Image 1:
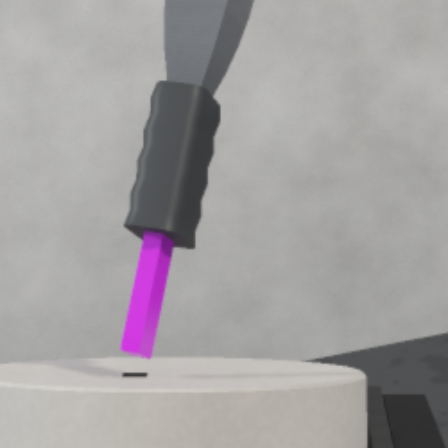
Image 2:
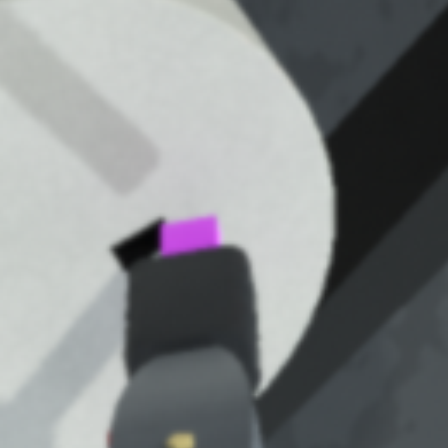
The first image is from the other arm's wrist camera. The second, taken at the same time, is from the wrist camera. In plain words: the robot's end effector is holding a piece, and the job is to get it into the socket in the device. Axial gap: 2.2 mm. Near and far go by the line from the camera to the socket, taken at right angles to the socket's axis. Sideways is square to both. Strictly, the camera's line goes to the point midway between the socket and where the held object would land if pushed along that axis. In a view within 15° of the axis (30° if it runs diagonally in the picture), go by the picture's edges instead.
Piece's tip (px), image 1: (135, 354)
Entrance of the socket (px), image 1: (134, 374)
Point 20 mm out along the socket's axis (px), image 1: (135, 176)
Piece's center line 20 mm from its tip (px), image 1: (175, 161)
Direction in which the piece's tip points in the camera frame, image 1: [-0.20, 0.94, -0.29]
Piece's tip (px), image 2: (191, 230)
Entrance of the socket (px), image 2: (143, 244)
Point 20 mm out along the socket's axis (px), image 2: (207, 371)
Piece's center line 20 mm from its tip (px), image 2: (192, 333)
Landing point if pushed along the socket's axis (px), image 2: (184, 218)
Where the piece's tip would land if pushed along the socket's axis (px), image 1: (135, 377)
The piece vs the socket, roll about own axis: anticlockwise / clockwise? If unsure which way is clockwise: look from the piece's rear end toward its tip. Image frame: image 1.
Clockwise
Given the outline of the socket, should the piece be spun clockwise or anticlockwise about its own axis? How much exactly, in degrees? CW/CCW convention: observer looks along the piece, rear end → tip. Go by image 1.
18° anticlockwise
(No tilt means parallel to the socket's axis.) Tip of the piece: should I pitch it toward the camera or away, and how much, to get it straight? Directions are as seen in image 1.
Away, 9°
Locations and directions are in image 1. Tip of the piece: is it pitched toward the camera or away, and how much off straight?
Toward, 9°
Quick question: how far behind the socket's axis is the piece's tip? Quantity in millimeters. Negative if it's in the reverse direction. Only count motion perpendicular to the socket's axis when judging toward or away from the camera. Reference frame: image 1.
-3.7
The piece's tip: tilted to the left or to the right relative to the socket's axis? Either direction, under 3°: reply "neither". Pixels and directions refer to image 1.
Left
